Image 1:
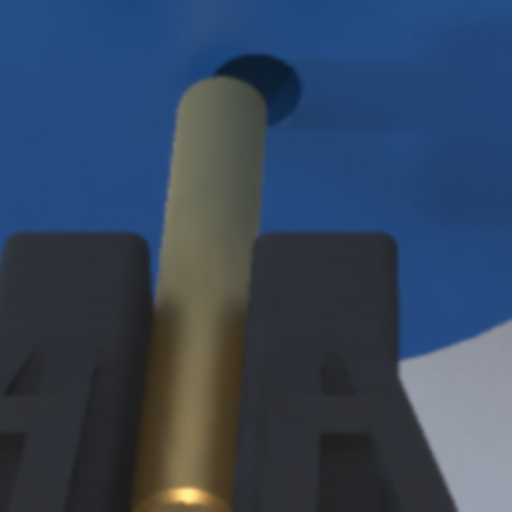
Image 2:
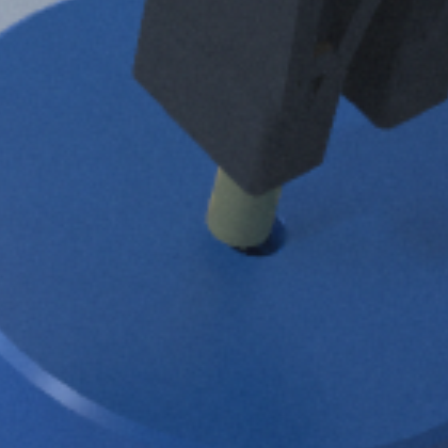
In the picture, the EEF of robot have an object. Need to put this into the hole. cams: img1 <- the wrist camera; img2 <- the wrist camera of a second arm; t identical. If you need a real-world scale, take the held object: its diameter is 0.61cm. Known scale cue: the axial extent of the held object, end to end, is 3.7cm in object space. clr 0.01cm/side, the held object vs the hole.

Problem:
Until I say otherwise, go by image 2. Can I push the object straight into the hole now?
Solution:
Not yet. Shift the object 1.5 mm right and 1.7 mm away from the camera. Then slide it straight in.
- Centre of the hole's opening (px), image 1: (256, 93)
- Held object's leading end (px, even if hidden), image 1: (222, 109)
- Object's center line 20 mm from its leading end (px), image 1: (204, 310)
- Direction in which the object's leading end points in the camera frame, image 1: [-0.01, -0.49, 0.87]
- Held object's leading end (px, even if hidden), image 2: (238, 225)
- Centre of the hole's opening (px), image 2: (253, 229)
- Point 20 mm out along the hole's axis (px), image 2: (298, 80)
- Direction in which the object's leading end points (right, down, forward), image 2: [-0.17, 0.64, 0.75]
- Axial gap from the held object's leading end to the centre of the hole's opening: 1.8 mm
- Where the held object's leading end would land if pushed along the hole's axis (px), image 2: (234, 237)
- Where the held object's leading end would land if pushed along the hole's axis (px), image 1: (223, 93)
